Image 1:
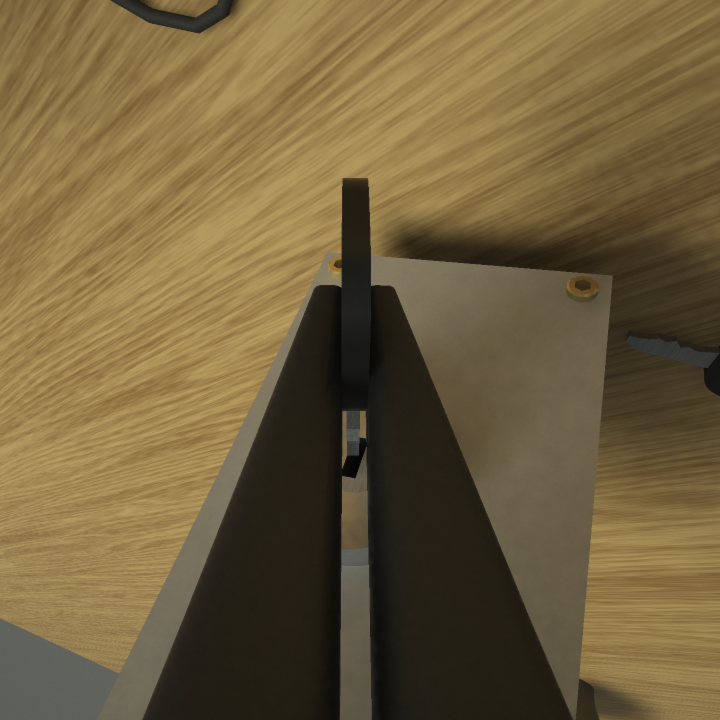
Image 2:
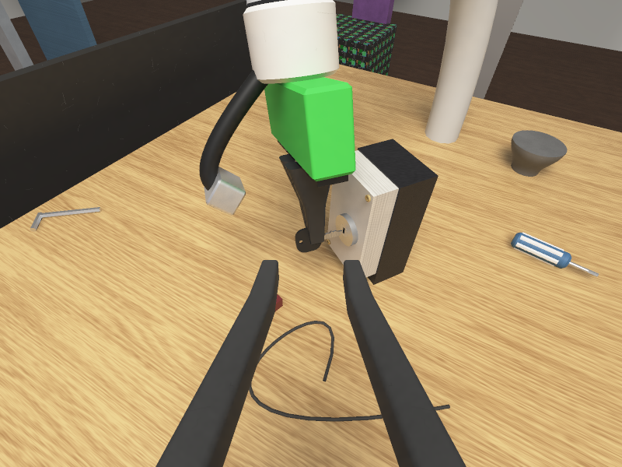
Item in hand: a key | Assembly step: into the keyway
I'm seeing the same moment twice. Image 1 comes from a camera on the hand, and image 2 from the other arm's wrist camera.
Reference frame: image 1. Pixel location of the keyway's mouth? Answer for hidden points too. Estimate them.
[354, 456]
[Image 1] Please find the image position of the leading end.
[352, 450]
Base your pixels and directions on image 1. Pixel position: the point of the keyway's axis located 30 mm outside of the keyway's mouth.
[317, 330]
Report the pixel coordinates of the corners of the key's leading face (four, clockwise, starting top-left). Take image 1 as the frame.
[346, 444], [358, 444], [358, 455], [346, 455]
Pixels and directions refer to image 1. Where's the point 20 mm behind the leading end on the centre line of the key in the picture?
[353, 369]
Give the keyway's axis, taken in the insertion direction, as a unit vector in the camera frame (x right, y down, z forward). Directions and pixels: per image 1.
[0.15, 0.64, 0.75]
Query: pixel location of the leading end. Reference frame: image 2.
[341, 231]
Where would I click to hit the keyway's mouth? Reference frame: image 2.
[343, 230]
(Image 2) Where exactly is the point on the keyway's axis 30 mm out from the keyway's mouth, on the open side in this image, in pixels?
[315, 240]
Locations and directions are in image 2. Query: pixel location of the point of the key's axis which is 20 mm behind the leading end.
[322, 236]
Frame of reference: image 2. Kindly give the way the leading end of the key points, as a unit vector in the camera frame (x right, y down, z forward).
[0.95, -0.23, 0.20]
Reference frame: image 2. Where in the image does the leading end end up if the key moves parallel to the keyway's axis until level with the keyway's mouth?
[343, 230]
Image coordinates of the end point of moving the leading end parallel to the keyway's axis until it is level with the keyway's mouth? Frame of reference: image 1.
[354, 456]
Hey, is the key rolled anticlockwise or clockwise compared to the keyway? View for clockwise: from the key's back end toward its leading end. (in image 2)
Anticlockwise
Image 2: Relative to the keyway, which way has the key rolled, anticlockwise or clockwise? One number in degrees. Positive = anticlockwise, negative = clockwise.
+18
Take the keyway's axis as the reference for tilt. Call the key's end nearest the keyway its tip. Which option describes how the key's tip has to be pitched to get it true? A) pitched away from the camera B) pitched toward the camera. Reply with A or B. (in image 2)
A
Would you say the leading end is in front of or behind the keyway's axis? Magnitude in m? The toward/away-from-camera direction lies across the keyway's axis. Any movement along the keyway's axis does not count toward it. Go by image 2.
0.0000 m
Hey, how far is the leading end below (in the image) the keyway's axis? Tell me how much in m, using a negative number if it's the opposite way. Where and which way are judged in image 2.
0.0000
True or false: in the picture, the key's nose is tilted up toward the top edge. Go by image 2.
False
